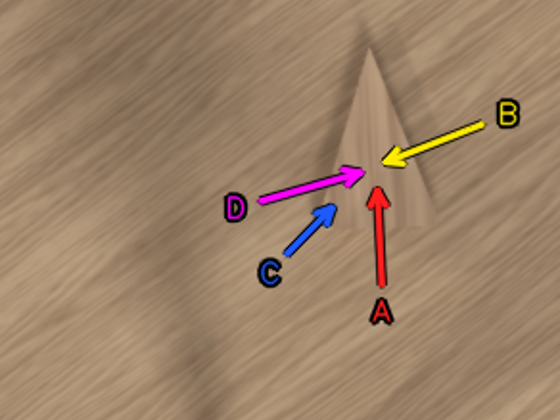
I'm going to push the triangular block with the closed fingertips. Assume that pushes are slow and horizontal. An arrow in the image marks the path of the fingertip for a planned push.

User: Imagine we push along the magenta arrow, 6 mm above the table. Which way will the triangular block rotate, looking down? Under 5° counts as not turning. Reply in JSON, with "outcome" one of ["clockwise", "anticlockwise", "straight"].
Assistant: {"outcome": "anticlockwise"}
